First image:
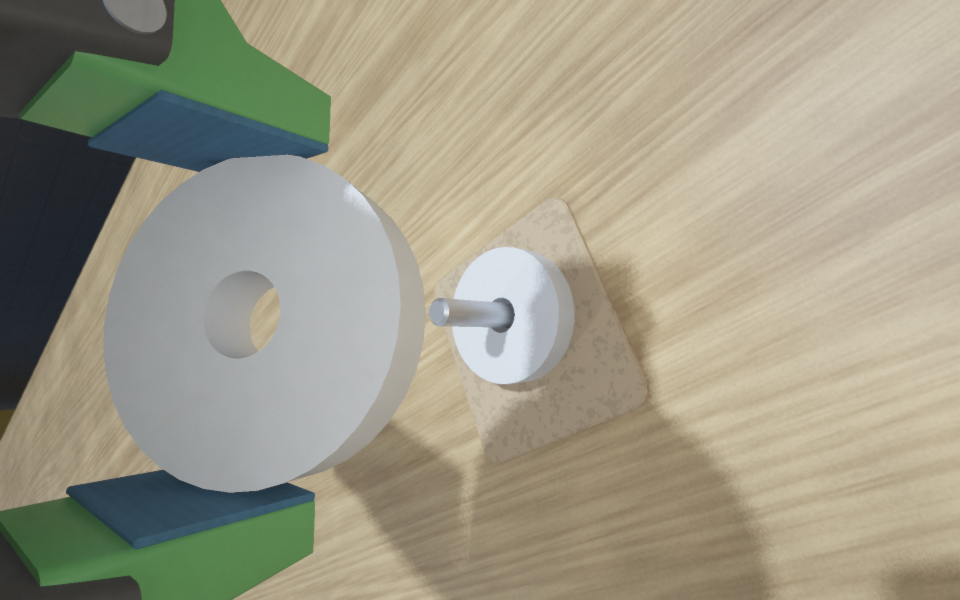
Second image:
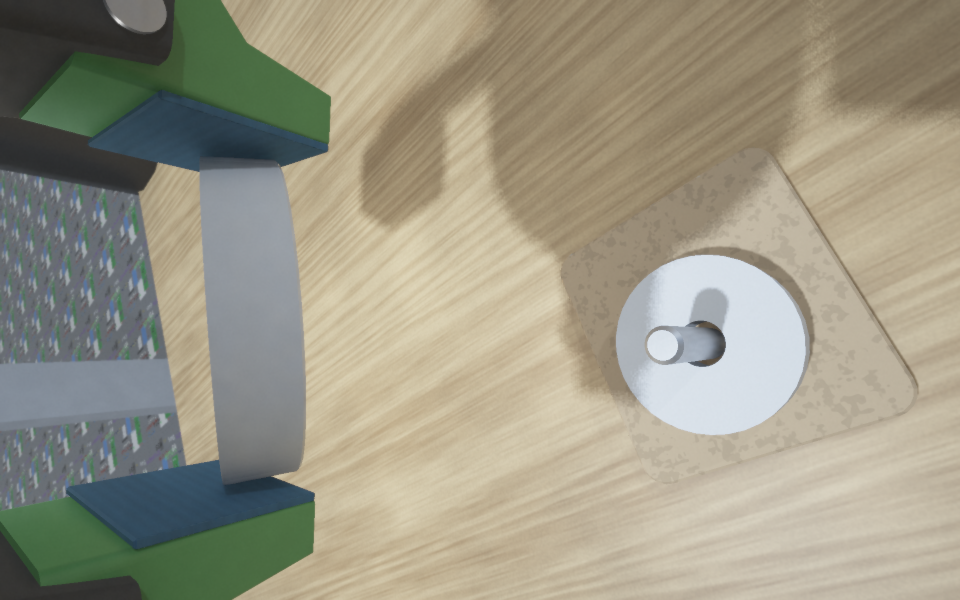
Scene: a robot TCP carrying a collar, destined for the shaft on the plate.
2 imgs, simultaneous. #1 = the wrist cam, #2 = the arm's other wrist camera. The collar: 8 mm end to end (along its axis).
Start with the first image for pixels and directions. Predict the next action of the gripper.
Swing the collar's rear end 7 deg toward the bottom of the picture and 27 deg further from the camera, pivoting on its leading end. Move the collar 2.8 mm toward the top of the picture and 30.4 mm further from the camera. Then slide it straight on.
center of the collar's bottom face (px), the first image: [283, 322]
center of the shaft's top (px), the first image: [436, 311]
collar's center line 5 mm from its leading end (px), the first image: [259, 317]
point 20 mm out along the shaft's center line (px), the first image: [371, 308]
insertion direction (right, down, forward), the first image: [0.66, 0.05, 0.75]
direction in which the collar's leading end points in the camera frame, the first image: [0.24, 0.16, 0.96]
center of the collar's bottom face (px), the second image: [284, 315]
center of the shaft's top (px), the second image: [662, 345]
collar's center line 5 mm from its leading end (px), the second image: [241, 318]
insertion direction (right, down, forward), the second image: [0.61, 0.05, 0.79]
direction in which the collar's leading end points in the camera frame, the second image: [0.90, -0.06, 0.43]
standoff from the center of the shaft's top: 56.7 mm
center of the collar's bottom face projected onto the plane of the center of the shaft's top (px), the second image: [521, 323]
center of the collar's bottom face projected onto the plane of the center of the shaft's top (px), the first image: [535, 328]
